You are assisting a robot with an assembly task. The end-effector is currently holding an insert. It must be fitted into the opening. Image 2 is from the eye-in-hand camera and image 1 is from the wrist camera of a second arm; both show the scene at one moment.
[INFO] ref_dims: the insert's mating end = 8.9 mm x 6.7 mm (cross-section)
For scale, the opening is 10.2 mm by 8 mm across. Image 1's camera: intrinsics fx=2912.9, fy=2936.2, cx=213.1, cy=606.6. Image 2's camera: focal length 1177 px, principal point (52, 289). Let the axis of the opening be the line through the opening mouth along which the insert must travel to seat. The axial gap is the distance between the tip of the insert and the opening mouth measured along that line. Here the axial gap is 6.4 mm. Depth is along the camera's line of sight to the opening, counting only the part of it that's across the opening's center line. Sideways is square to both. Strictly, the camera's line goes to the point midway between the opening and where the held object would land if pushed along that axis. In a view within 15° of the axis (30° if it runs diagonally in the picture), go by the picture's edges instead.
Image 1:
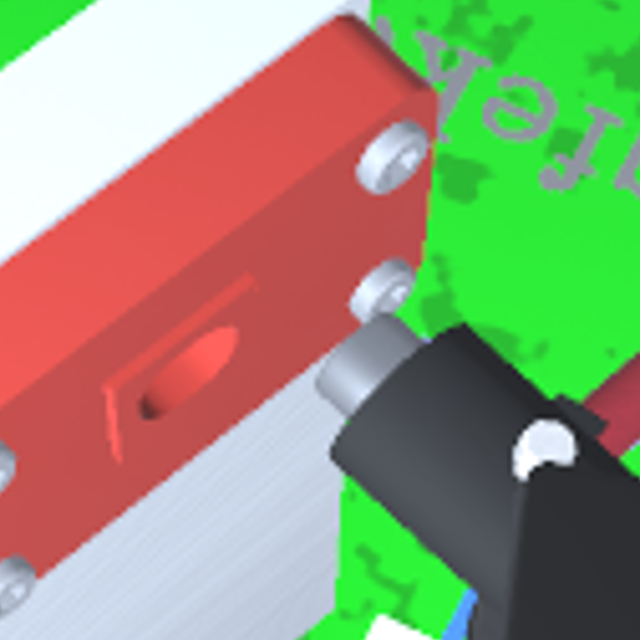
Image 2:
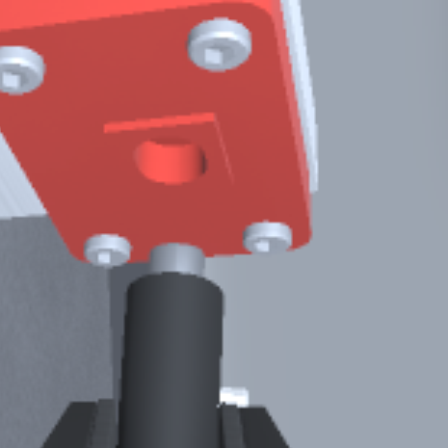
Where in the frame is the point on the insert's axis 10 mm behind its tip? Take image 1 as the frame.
(444, 432)

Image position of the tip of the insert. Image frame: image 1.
(352, 349)

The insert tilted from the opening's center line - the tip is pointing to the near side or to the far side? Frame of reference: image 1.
near side

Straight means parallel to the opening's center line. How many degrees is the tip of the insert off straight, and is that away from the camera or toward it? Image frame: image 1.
4°, toward the camera

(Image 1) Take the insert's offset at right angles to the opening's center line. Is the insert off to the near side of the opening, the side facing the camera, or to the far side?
far

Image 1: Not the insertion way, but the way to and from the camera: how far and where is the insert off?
5.1 mm too far from the camera

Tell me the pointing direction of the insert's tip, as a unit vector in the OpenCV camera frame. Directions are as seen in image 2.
[0.08, -0.94, 0.34]

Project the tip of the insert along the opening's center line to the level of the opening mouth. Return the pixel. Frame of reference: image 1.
(298, 295)

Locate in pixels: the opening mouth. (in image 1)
(188, 373)

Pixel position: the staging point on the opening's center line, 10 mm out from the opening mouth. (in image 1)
(272, 460)

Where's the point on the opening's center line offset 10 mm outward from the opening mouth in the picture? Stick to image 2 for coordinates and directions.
(169, 238)

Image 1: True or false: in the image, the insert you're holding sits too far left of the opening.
False

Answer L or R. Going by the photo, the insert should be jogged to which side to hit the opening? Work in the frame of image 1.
L

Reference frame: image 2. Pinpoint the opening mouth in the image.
(170, 160)

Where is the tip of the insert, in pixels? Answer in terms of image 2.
(176, 256)

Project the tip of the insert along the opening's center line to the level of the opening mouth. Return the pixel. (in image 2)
(177, 210)

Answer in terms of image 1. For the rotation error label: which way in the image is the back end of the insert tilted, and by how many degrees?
Right, 3°

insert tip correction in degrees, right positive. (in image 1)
3

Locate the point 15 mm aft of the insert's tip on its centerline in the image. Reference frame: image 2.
(170, 375)

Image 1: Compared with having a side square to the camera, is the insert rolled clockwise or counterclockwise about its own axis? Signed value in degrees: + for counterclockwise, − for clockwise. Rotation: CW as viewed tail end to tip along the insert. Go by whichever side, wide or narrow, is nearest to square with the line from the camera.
-33

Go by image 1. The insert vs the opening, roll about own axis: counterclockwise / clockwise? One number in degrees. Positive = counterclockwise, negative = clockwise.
-11

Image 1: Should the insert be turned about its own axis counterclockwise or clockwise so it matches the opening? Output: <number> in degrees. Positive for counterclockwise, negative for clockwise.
11
